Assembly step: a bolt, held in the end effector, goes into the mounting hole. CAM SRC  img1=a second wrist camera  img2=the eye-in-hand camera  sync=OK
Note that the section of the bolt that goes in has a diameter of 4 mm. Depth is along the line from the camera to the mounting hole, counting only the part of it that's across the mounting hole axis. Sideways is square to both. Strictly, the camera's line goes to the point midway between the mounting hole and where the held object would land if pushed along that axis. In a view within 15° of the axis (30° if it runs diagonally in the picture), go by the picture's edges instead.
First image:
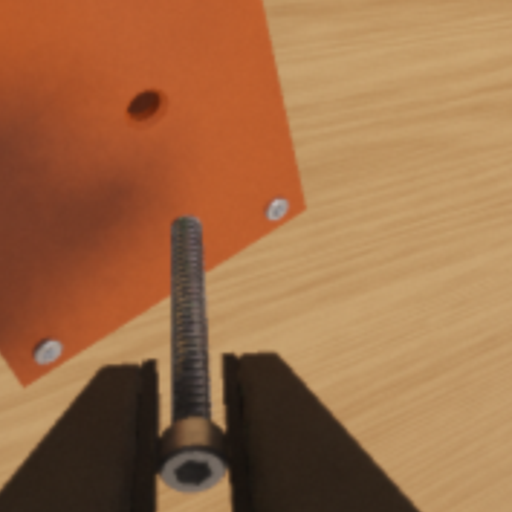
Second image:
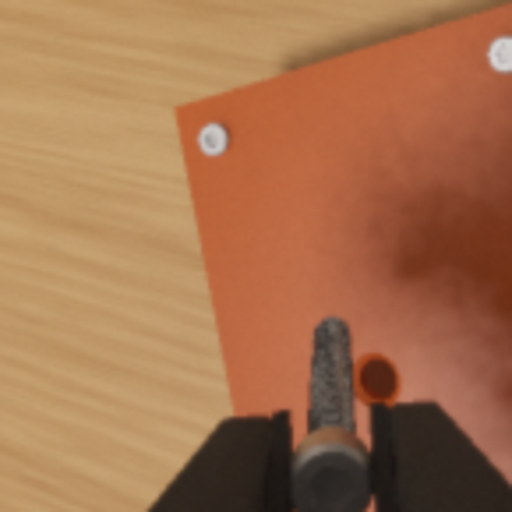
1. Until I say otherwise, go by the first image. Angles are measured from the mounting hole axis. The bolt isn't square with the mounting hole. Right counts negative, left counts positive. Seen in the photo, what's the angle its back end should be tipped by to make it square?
-21°

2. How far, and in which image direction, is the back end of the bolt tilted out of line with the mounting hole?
21° to the left

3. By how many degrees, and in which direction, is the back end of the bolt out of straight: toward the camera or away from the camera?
17°, toward the camera

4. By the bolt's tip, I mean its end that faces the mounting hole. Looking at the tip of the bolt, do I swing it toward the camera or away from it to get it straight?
Toward

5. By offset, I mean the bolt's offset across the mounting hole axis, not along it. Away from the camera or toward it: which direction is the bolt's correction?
Toward the camera.

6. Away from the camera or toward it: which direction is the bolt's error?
Away from the camera.

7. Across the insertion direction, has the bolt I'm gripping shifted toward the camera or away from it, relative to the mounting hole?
It has shifted away from the camera.

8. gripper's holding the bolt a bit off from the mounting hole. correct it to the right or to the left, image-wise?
to the right

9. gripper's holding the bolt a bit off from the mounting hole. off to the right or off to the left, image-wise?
to the left
